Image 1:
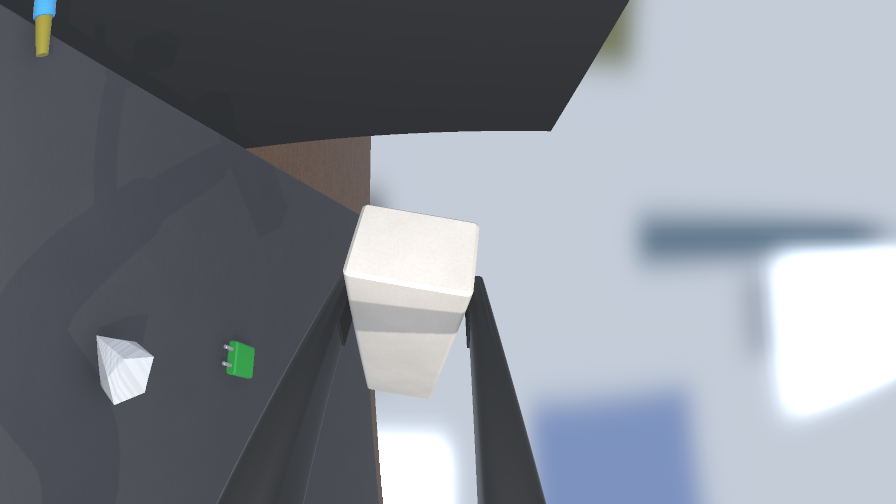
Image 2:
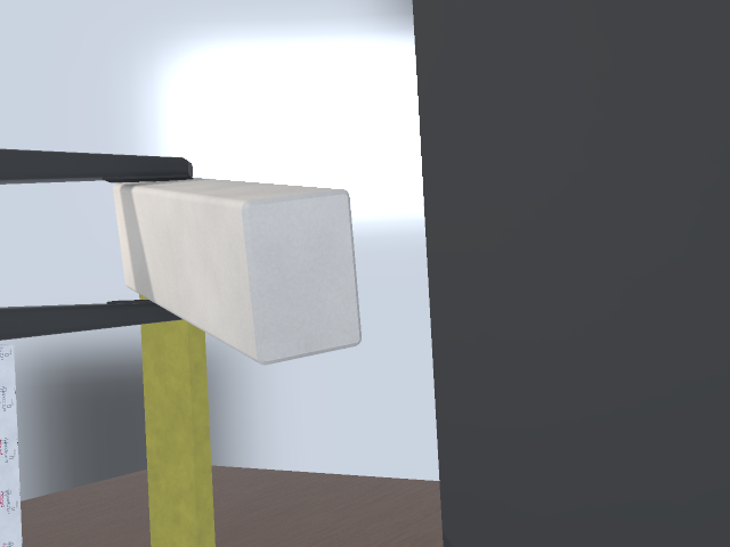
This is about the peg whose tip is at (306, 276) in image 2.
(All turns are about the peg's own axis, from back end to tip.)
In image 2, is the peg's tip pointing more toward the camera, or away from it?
toward
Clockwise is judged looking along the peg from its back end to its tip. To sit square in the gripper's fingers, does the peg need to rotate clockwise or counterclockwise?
counterclockwise
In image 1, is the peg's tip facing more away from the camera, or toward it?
away
